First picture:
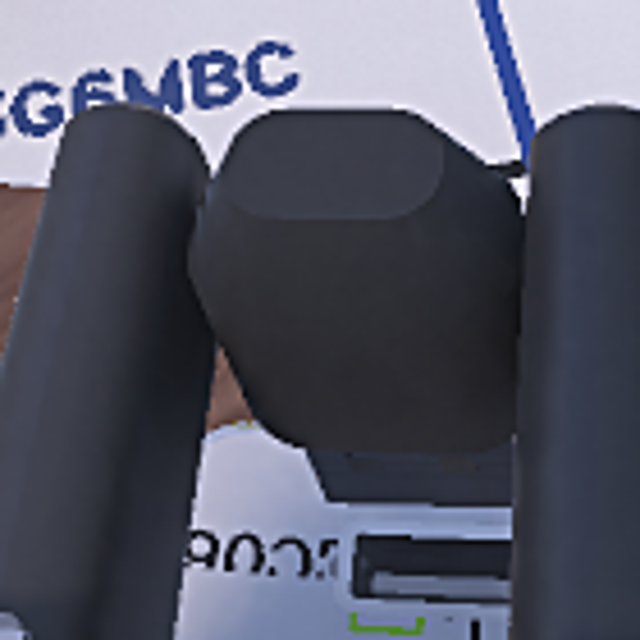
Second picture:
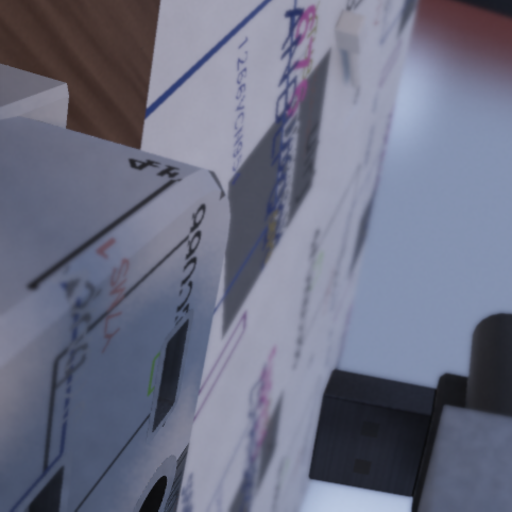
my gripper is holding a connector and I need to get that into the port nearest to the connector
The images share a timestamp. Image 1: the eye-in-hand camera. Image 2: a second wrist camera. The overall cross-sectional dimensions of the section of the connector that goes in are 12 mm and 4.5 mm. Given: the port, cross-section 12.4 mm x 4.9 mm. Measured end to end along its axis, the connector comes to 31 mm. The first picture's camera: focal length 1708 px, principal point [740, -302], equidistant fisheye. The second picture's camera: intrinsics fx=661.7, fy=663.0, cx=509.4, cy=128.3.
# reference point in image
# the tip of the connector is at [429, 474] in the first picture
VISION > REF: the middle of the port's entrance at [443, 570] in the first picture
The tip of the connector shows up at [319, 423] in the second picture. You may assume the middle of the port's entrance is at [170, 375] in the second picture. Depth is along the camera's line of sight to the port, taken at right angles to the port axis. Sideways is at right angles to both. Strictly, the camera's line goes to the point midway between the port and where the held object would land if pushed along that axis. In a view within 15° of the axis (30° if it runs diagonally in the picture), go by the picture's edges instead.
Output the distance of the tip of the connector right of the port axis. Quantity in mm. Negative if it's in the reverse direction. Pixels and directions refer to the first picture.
0

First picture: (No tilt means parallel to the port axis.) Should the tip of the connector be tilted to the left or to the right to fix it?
The tip should be tilted to the left.

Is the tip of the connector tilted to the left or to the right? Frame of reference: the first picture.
The tip is tilted to the right.

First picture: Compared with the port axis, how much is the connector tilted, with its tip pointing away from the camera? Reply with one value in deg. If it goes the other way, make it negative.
-3

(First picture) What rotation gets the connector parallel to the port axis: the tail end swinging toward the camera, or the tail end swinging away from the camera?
Toward

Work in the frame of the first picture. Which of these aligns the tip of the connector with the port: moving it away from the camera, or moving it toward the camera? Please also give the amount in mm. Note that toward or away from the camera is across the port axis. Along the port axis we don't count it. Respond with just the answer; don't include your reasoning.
Away, 1 mm

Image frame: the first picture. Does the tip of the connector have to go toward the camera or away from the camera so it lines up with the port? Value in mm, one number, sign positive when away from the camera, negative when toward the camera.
+1

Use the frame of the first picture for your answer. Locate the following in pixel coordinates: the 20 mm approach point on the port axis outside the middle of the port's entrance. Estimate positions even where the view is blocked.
[416, 447]

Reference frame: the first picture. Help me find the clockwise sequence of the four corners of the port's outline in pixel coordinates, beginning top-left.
[354, 533], [536, 540], [535, 606], [349, 598]

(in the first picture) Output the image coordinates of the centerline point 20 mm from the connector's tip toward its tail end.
[372, 295]

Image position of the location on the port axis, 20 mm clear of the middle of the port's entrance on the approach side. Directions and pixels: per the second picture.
[345, 422]

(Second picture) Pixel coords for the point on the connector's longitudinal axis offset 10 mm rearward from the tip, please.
[407, 439]

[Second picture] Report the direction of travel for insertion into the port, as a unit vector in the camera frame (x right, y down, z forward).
[-0.96, -0.29, -0.06]

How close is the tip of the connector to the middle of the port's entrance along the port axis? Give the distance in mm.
17 mm

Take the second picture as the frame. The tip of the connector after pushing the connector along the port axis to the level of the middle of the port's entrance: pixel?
[167, 382]

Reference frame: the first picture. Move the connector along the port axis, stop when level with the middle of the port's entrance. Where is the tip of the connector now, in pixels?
[451, 577]
